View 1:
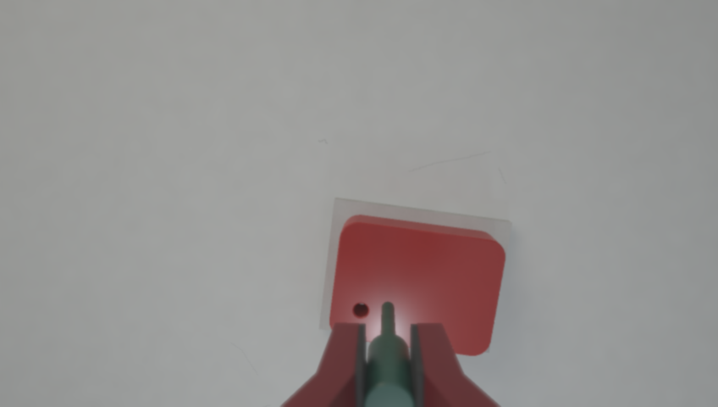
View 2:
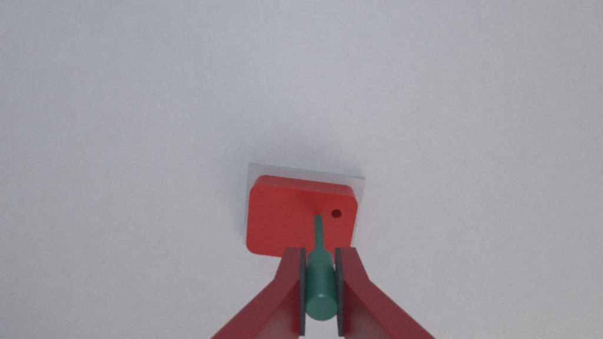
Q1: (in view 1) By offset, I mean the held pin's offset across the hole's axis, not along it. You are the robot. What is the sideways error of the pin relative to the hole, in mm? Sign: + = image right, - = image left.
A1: +10.0 mm
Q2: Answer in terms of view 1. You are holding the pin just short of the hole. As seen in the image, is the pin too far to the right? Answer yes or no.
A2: Yes
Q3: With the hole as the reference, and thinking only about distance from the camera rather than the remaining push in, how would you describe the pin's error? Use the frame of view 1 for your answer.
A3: Closer to the camera than the target
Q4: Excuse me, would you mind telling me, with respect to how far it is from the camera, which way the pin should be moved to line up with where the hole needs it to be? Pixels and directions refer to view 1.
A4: Farther from the camera
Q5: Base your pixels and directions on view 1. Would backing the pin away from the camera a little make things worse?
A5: No
